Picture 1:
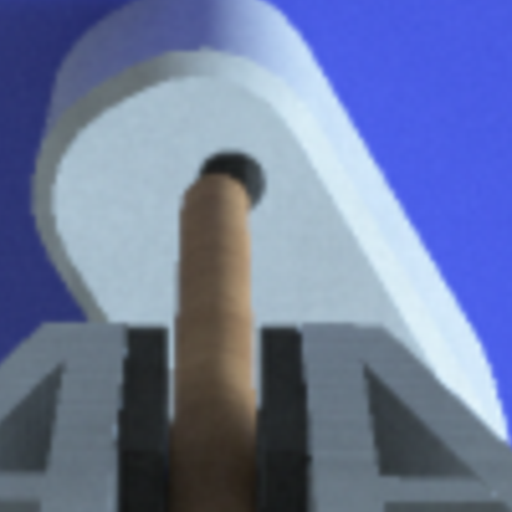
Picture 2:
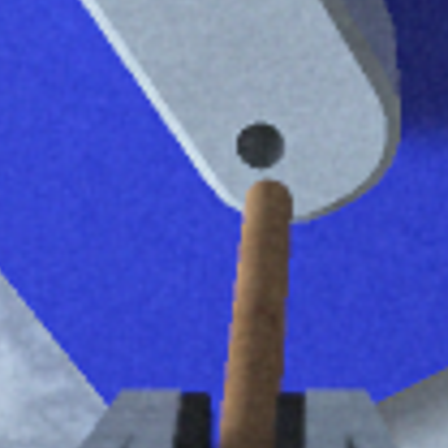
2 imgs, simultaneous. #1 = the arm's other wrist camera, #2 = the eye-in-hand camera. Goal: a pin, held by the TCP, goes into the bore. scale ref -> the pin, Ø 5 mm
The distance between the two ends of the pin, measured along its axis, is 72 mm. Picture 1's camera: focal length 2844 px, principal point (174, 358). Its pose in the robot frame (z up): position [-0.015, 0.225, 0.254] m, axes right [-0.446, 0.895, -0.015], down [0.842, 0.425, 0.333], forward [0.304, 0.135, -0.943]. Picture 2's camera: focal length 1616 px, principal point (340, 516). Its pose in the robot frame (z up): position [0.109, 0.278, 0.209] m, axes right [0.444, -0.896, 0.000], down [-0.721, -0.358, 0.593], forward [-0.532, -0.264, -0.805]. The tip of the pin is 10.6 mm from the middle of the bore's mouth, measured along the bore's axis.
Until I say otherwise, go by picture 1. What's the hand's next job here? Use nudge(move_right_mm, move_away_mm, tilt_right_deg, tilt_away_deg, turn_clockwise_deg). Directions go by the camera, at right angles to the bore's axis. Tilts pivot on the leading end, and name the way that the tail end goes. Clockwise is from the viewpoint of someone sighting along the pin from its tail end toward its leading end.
nudge(1.2, 1.4, 0, 0, 0)
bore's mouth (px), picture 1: (230, 183)
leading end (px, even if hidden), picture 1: (214, 205)
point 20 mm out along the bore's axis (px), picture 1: (231, 260)
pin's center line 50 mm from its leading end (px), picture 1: (212, 450)
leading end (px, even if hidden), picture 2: (269, 199)
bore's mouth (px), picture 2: (260, 146)
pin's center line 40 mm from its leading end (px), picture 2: (252, 402)
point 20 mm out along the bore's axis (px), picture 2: (252, 227)
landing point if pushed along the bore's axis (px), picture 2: (272, 157)
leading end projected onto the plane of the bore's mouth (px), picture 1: (214, 166)
